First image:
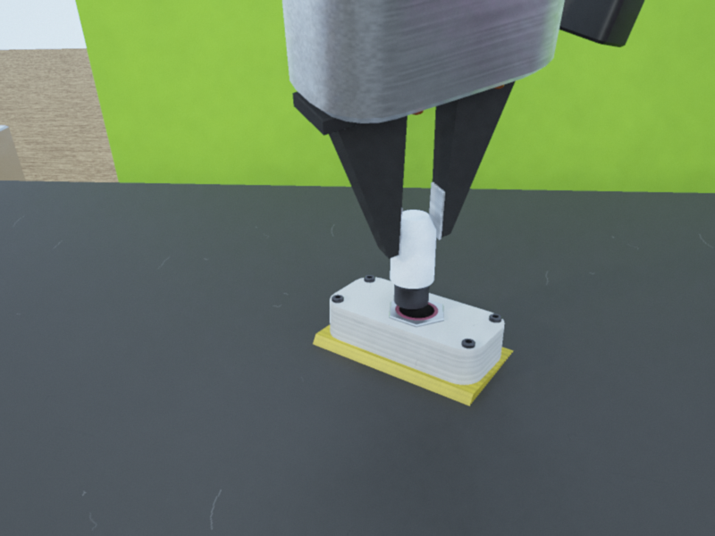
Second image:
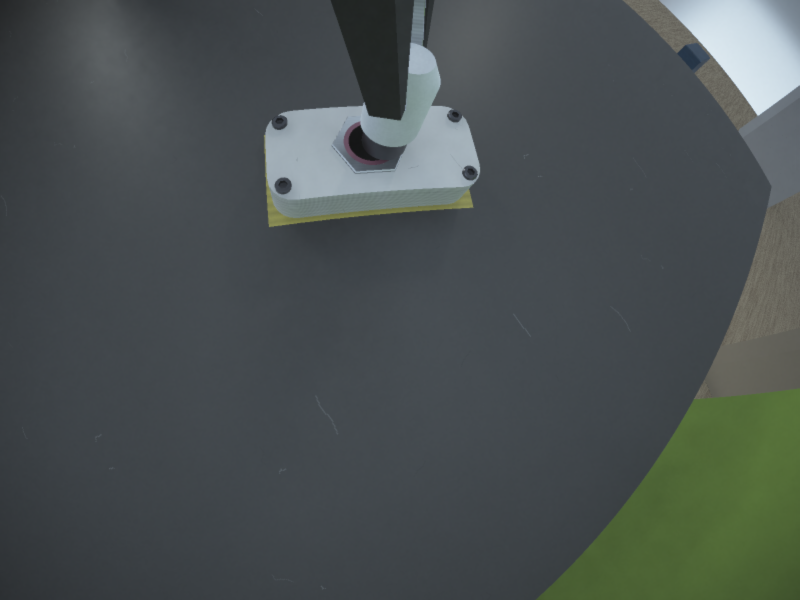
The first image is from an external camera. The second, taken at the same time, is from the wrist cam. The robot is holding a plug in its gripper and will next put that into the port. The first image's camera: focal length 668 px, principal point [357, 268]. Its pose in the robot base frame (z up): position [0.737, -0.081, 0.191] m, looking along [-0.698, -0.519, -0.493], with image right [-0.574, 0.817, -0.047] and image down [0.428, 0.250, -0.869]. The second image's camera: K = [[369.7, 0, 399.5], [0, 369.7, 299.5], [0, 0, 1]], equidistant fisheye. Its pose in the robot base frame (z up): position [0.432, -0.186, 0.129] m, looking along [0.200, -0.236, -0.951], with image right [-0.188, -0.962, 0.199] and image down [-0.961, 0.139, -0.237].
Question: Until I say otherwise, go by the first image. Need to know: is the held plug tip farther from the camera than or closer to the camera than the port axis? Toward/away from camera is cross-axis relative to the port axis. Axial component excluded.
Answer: Farther

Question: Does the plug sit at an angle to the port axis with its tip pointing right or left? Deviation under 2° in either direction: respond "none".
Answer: none

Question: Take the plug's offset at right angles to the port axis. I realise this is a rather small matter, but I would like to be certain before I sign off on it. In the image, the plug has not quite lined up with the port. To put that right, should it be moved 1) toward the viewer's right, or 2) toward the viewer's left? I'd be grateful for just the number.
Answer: 1
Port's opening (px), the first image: [416, 309]
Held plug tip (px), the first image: [411, 305]
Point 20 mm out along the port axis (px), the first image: [418, 270]
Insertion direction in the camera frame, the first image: [-0.01, 0.91, 0.42]
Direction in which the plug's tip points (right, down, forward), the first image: [0.01, 0.90, 0.44]
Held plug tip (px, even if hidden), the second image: [382, 145]
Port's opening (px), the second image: [370, 141]
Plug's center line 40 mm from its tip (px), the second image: [408, 69]
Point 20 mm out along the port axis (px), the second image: [380, 109]
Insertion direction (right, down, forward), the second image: [-0.22, 0.14, 0.97]
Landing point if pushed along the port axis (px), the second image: [382, 145]
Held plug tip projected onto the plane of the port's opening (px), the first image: [411, 305]
